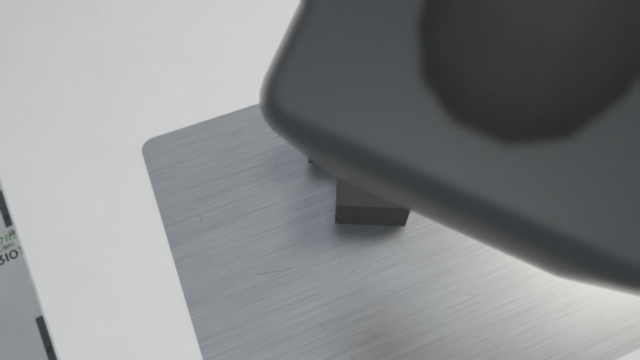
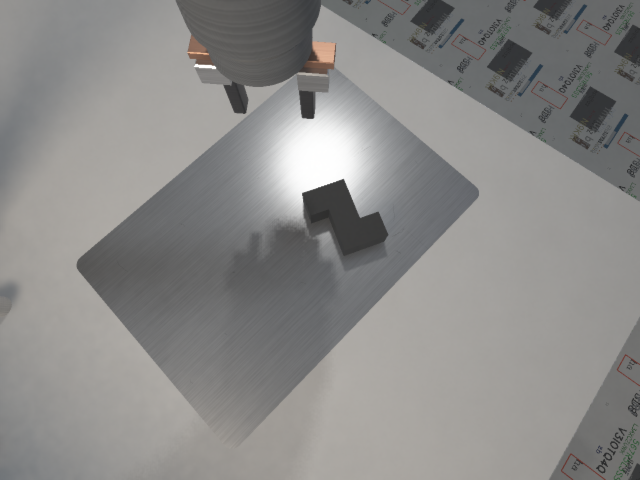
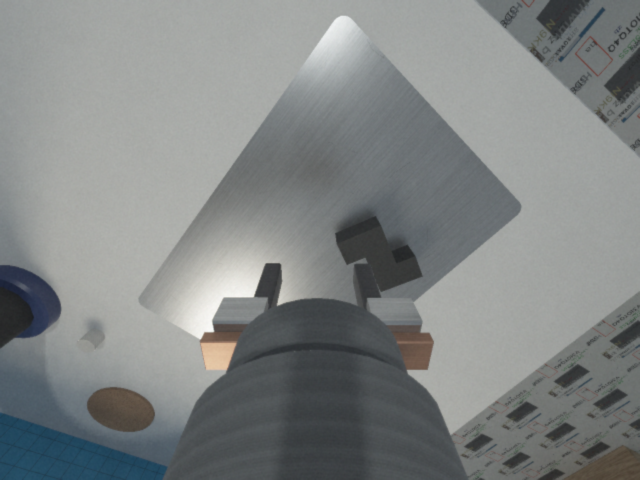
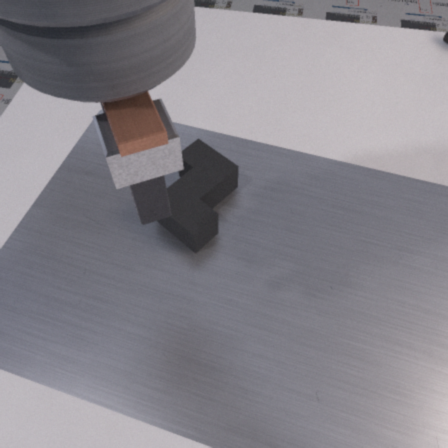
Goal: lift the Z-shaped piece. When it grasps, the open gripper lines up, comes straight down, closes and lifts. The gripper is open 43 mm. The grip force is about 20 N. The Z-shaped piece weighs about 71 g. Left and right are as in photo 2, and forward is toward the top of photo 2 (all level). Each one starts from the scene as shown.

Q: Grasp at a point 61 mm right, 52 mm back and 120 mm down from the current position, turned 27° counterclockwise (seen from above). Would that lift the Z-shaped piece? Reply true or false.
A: true

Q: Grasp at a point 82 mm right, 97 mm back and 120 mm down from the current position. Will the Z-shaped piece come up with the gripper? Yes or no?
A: No

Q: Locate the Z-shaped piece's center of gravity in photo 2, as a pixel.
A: (343, 217)

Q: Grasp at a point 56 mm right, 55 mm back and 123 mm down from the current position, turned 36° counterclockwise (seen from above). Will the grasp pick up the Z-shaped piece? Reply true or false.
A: true

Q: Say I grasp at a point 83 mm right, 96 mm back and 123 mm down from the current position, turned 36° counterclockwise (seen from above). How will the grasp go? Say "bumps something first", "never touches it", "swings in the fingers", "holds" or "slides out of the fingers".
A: never touches it

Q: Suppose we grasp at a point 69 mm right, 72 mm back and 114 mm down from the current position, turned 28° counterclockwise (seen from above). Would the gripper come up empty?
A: Yes

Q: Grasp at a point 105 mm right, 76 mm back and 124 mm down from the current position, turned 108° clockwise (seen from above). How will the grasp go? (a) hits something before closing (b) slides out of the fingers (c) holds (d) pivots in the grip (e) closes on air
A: b

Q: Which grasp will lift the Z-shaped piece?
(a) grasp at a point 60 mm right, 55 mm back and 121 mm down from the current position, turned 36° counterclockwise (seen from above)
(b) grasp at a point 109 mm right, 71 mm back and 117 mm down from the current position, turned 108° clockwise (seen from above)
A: (a)
